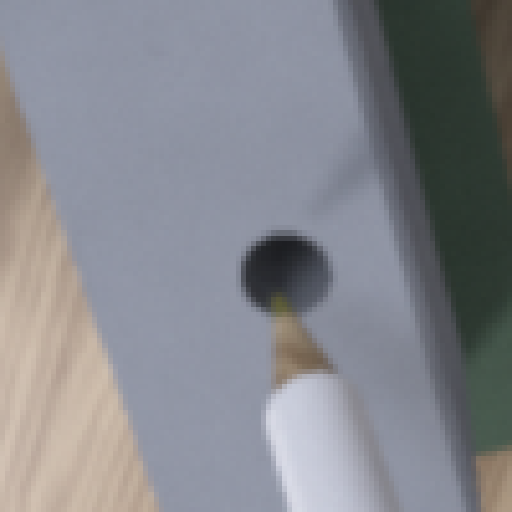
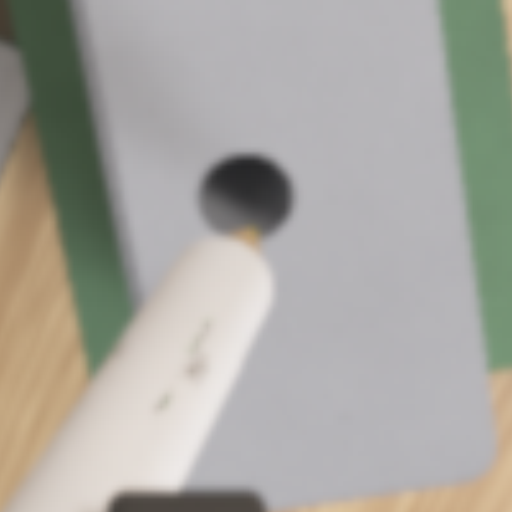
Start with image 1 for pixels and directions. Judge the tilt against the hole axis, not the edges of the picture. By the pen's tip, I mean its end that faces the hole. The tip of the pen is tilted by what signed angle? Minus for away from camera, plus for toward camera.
+6.5°

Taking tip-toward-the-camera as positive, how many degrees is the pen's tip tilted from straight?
6.5 degrees

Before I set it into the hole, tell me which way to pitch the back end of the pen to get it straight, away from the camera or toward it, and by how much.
Toward the camera by 6.5°

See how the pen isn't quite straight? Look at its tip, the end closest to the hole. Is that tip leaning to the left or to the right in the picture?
Left

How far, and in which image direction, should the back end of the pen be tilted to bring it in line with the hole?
11.9° to the left

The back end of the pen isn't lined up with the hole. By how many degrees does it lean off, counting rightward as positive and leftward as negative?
+11.9°
